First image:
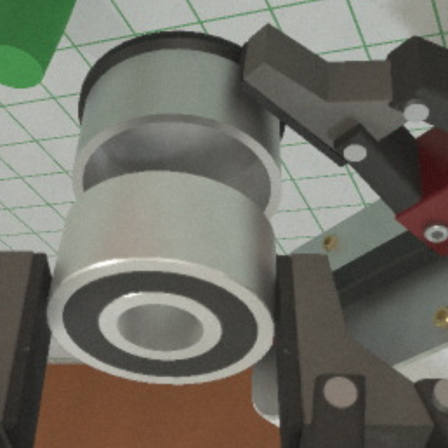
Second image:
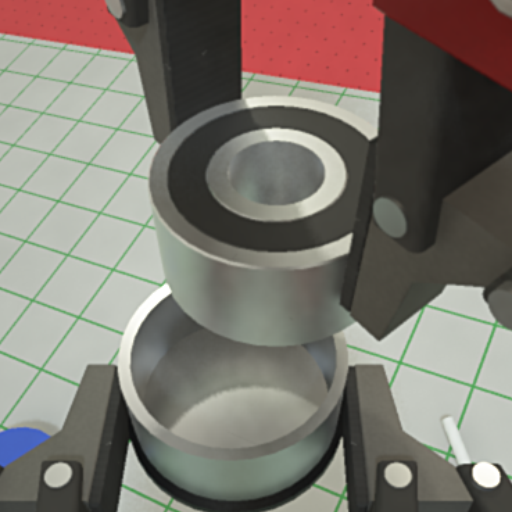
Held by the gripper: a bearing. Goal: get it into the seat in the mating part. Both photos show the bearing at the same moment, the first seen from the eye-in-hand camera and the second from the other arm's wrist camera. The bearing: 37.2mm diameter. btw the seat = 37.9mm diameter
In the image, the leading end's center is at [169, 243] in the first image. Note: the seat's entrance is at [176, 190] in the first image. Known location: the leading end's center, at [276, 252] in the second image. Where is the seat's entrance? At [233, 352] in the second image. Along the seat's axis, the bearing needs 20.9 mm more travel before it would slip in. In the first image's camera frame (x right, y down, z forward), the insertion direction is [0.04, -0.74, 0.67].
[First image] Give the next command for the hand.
Move the bearing 0.6 mm right and 9.6 mm farther from the camera. Then guide it straight in.
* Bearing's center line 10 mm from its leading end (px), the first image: [164, 290]
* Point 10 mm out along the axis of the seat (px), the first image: [173, 228]
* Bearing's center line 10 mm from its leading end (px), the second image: [276, 208]
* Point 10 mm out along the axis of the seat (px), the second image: [232, 321]
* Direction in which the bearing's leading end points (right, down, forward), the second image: [0.00, 0.62, 0.78]
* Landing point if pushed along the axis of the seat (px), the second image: [273, 325]
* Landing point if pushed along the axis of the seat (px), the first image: [176, 157]
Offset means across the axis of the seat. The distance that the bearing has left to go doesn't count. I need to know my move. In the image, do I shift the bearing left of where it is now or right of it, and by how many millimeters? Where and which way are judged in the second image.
Left of it, 7.5 mm
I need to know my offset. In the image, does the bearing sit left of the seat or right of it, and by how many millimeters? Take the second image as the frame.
Right of it, 7.5 mm
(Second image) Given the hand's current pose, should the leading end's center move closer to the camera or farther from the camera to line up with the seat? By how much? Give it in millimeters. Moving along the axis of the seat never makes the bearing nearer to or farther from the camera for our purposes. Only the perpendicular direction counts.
6.0 mm closer
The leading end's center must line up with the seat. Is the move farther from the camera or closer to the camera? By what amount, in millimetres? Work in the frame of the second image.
6.0 mm closer
